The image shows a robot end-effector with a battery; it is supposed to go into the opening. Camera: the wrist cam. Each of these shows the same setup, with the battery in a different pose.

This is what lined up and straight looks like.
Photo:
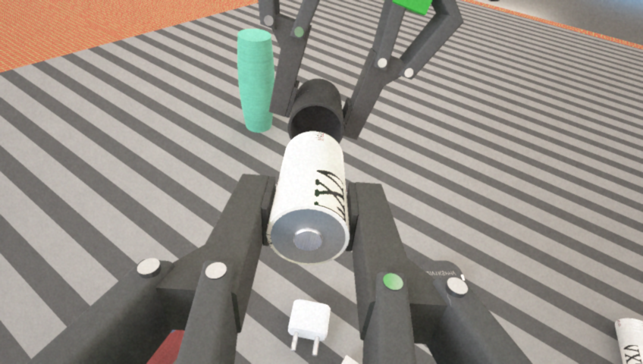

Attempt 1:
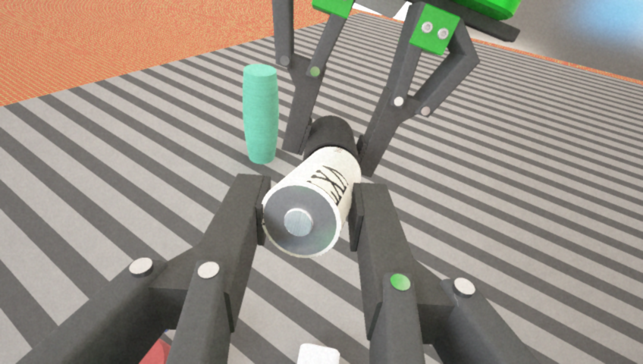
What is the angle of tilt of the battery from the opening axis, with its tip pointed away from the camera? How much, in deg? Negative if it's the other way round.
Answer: +11.5
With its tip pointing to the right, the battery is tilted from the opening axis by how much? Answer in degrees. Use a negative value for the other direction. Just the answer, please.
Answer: +12.7
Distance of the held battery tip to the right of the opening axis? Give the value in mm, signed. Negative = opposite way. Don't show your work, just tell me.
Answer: +0.6
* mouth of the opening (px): [331, 168]
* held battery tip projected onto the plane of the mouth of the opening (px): [331, 160]

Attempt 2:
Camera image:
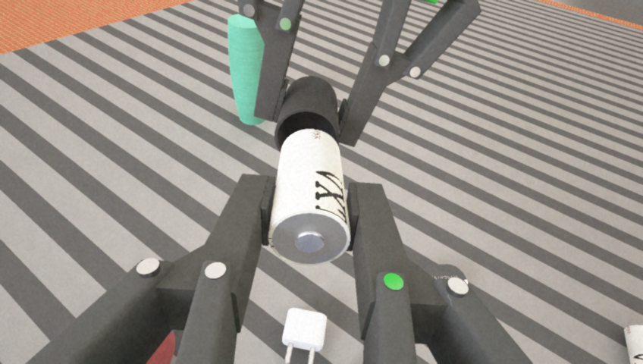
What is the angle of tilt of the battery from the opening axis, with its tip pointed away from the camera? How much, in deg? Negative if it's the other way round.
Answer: 0.0
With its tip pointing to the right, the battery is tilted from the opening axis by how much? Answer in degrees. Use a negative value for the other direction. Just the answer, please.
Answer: -2.3
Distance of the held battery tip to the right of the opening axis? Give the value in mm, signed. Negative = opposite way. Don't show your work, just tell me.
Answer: +2.3
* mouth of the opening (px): [306, 139]
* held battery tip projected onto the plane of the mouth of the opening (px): [311, 146]

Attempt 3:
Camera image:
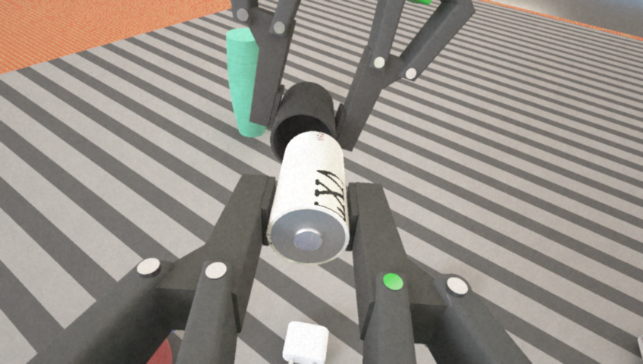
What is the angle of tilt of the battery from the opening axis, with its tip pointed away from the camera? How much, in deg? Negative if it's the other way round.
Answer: 0.0
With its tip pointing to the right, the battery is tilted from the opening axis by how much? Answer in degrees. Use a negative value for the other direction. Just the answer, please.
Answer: +0.4
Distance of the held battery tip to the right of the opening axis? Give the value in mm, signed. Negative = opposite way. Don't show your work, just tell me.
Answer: +5.5
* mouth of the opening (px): [303, 142]
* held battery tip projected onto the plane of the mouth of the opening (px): [314, 153]

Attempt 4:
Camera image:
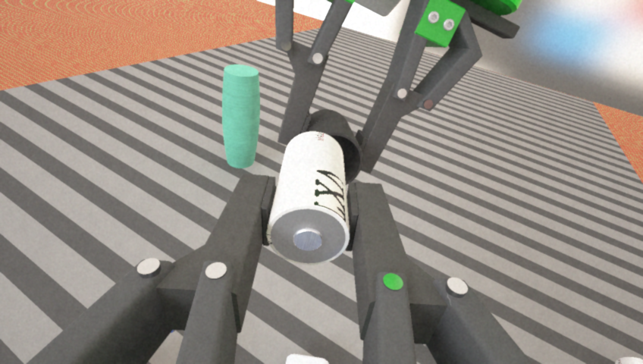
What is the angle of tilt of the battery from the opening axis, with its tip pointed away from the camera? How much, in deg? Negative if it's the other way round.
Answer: -6.1
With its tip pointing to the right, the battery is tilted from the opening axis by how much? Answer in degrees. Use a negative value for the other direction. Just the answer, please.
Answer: +5.9
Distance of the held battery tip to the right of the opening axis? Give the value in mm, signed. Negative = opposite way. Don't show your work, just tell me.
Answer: -8.1
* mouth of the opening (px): [332, 162]
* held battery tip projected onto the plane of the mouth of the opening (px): [313, 151]
